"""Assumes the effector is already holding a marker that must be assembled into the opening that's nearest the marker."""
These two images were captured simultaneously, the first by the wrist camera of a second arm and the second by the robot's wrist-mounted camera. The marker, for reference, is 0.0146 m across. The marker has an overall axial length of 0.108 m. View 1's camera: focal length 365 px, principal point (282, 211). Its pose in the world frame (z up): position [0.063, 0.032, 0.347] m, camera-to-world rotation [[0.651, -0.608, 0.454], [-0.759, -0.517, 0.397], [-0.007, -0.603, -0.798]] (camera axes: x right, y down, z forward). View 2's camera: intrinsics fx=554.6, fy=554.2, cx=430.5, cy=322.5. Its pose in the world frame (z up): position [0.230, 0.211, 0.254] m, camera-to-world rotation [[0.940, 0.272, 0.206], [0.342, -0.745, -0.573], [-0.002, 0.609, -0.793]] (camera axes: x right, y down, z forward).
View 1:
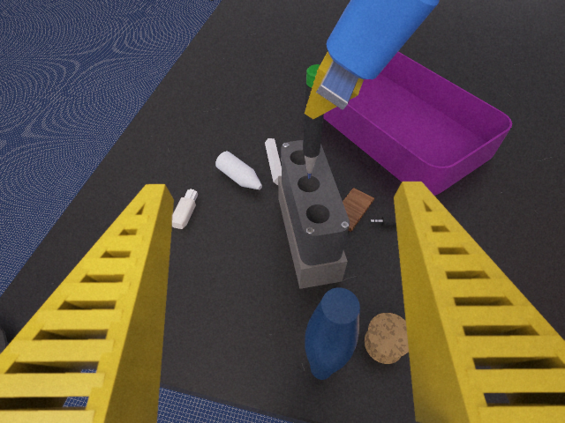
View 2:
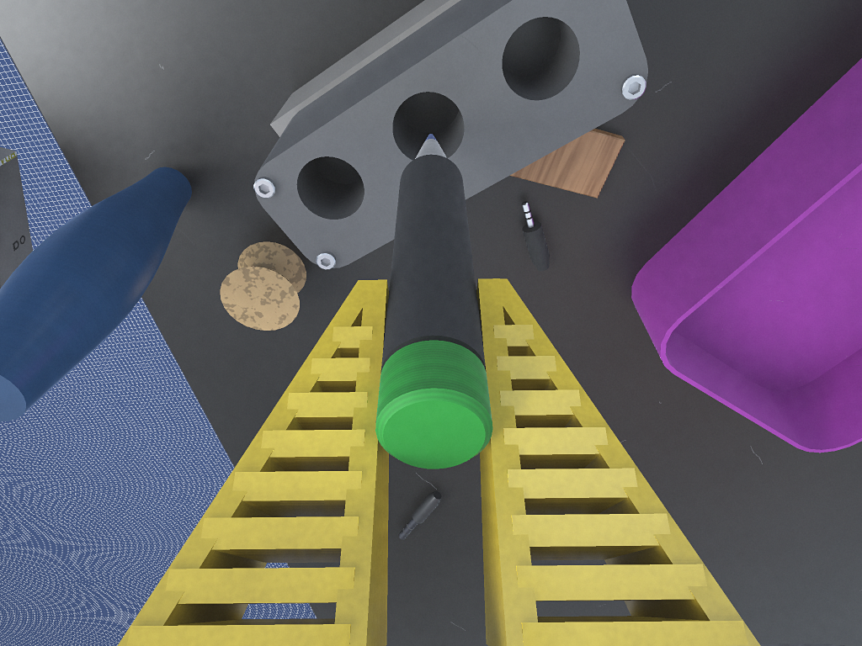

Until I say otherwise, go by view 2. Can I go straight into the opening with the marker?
Yes. It's lined up and straight, so guide it straight in.
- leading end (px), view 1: (309, 178)
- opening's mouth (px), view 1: (308, 183)
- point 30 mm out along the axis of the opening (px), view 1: (310, 160)
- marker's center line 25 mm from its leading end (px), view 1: (310, 158)
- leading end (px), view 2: (431, 136)
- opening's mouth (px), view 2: (428, 129)
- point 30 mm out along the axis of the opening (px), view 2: (427, 169)
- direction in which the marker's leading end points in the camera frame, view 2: [0.00, -0.61, 0.79]
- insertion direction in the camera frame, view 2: [0.00, -0.61, 0.79]
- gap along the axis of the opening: 7 mm
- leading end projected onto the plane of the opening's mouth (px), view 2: (431, 128)
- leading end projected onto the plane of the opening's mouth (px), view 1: (308, 183)
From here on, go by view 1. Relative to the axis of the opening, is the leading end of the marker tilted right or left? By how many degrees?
0°
